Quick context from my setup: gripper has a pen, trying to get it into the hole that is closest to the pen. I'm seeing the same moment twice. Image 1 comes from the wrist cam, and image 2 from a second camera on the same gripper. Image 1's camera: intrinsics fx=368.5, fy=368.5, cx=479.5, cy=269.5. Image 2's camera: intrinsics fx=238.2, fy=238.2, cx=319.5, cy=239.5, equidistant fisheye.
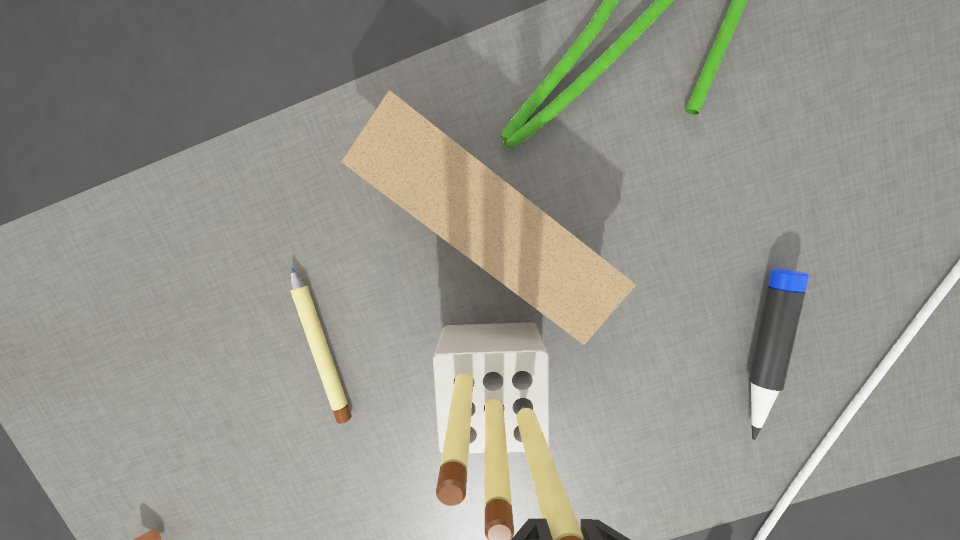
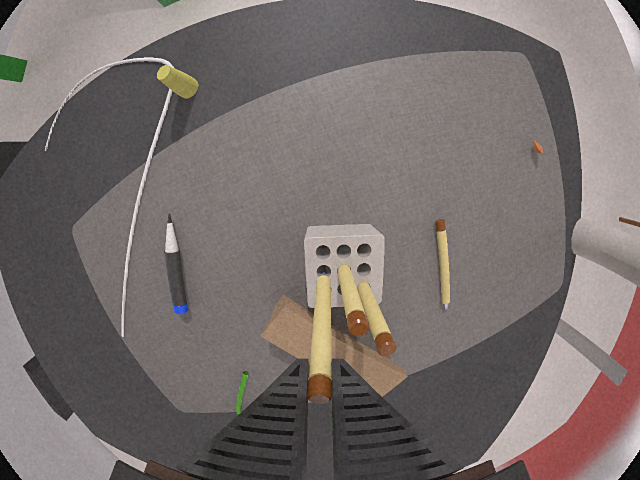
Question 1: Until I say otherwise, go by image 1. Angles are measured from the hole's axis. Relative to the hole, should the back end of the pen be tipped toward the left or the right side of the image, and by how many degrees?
Toward the left side, 3.2 degrees

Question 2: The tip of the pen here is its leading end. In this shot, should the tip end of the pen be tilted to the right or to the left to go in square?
It should be tilted to the right.

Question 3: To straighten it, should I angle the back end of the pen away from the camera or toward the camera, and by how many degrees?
Away from the camera, 7.5 degrees

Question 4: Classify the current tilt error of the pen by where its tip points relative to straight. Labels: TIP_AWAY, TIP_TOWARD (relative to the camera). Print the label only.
TIP_AWAY

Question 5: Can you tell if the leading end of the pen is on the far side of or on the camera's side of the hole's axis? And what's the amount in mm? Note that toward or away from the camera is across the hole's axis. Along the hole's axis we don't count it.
0.4 mm to the camera's side
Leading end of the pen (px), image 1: (522, 406)
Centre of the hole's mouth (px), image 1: (522, 407)
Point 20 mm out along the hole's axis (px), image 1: (527, 431)
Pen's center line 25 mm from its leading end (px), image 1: (530, 430)
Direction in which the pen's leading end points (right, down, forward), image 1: [-0.02, -0.04, 1.00]
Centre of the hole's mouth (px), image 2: (323, 271)
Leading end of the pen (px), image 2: (323, 272)
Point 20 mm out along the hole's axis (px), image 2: (324, 283)
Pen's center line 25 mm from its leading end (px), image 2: (323, 292)
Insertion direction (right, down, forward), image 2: [0.00, -0.24, 0.97]
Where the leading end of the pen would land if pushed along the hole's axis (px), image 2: (323, 272)
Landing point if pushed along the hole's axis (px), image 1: (522, 406)

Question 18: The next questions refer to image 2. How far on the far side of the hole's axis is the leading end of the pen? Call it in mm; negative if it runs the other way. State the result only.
0.4

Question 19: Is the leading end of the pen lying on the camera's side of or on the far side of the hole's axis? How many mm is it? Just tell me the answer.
0.4 mm to the far side

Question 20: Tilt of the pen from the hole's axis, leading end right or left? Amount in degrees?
2.1° right

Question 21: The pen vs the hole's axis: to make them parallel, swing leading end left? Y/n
Yes
